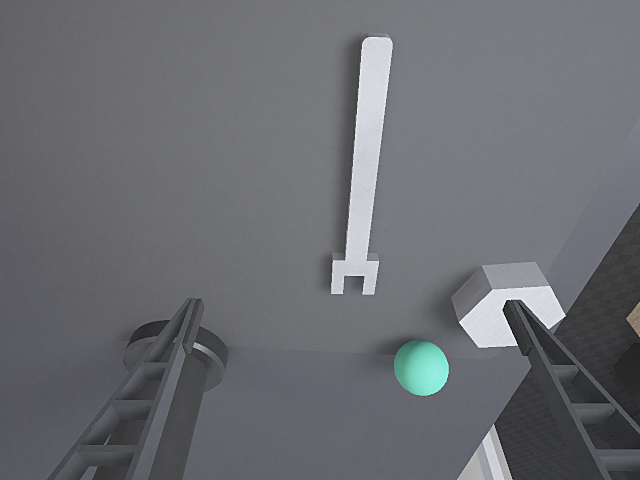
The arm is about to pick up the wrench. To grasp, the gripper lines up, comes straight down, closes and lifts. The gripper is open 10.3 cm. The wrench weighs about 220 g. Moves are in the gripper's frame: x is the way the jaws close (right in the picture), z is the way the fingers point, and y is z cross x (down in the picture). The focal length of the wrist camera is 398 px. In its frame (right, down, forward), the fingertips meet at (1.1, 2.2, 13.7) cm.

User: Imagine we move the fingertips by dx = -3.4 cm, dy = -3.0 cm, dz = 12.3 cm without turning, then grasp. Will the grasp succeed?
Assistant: No.

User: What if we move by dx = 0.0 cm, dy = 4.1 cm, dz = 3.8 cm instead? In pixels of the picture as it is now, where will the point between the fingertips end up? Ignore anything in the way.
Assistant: (344, 301)
